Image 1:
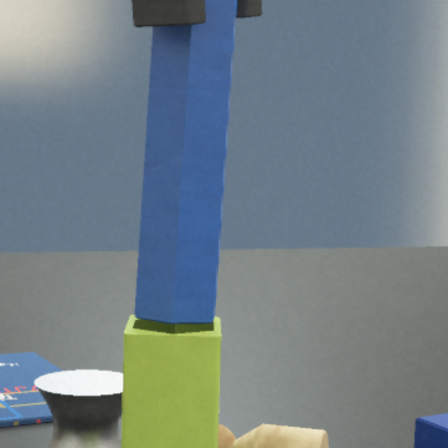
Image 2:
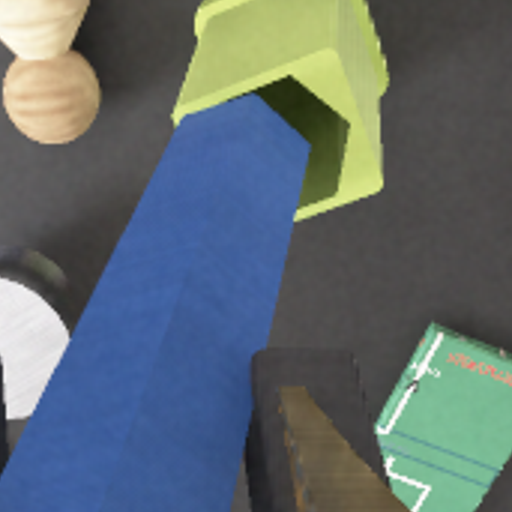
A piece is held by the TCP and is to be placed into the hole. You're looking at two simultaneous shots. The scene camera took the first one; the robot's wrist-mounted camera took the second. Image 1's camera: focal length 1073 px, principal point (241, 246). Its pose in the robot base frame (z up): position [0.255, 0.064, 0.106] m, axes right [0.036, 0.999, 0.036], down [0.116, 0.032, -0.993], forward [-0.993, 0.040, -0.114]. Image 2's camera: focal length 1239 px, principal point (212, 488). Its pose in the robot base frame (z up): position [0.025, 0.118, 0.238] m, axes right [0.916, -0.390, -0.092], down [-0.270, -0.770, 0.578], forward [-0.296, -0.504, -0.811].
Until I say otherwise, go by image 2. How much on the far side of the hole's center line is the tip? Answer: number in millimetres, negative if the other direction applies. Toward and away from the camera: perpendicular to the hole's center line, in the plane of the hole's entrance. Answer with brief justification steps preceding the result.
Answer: Image 2: tip at (239, 165), hole at (278, 150)
Image 1: tip at (175, 317), hole at (173, 325)
Let g be the gap along the axis, d the offset away from image 2's camera, and s the offset to the right in image 2
s ≈ -5.4 mm
In image 2 it looks 2.9 mm out along the axis: 0.35 g + 0.94 d + 0.04 s = 2.9
In image 1 it looks 1.8 mm out along the axis: 0.98 g + 0.1 d - 0.16 s = 1.8
Solving: g = 0.6 mm, d = 3.1 mm
Answer: 3.1
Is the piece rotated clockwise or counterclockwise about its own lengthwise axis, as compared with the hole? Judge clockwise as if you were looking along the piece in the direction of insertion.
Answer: Clockwise
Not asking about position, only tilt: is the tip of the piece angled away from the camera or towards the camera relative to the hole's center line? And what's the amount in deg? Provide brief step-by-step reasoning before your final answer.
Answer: If it were straight, the piece would be seen about 21° from end-on
It's seen about 21° from end-on
Its rear end leans 21 - 21 = 0°
Answer: 0 deg
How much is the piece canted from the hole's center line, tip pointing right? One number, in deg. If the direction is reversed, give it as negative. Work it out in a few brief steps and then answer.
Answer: Tip at (239, 165)
50 mm back along its center line: (189, 310)
If it were straight, that would be at (209, 318)
The difference has a component of 20.7 px left
At about 8.4 px/mm, that's 20.7 / 8.4 = 2.5 mm
Its rear end leans asin(2.5 / 50) = 3° that way, so its tip points right
Answer: 3
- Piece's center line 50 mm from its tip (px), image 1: (188, 119)
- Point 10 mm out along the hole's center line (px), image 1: (175, 285)
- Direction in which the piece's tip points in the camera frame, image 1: [-0.07, 0.99, 0.08]
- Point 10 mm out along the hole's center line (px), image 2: (275, 174)
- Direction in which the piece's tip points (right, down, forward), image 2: [0.14, -0.56, 0.82]
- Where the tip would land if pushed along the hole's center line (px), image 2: (240, 163)
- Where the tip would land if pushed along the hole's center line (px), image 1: (175, 320)
